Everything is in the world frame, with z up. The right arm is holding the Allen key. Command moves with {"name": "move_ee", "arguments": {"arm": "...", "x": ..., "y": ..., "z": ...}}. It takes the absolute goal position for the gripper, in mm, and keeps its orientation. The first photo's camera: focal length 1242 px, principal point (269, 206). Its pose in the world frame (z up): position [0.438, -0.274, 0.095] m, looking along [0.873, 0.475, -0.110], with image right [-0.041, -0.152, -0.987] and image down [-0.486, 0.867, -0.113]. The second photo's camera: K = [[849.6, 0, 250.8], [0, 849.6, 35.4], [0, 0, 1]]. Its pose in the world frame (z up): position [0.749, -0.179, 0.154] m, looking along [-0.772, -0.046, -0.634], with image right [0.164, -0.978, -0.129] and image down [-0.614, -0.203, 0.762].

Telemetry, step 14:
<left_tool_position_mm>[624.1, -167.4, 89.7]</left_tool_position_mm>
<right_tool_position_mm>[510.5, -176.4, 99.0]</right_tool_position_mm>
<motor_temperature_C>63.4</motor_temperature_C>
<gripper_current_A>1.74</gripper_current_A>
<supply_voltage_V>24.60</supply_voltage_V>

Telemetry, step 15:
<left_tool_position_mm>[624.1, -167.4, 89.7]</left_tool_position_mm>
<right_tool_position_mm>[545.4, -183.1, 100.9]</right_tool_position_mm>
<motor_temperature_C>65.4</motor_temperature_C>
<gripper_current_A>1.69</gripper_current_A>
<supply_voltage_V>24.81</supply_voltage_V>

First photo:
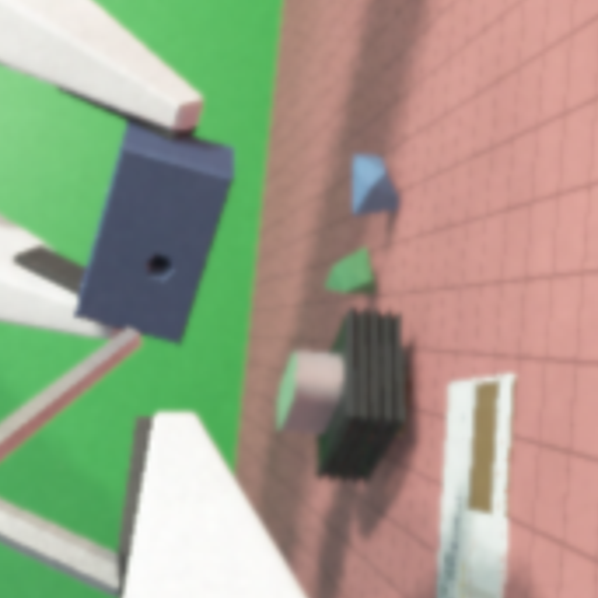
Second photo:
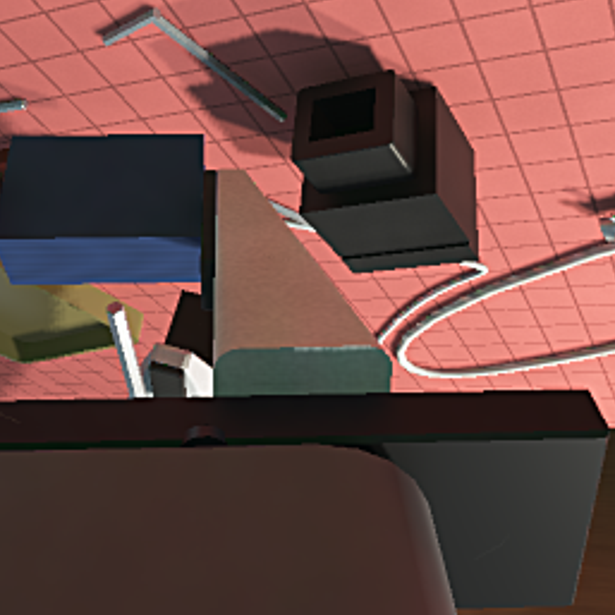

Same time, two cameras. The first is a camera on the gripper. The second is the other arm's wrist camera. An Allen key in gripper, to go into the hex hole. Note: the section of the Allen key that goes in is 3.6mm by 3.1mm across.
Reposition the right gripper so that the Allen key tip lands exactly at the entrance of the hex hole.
{"name": "move_ee", "arguments": {"arm": "right", "x": 573.0, "y": -178.4, "z": 97.3}}

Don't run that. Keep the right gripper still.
{"name": "move_ee", "arguments": {"arm": "right", "x": 545.4, "y": -183.1, "z": 100.9}}

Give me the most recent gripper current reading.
1.69 A

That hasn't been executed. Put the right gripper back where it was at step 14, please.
{"name": "move_ee", "arguments": {"arm": "right", "x": 510.5, "y": -176.4, "z": 99.0}}
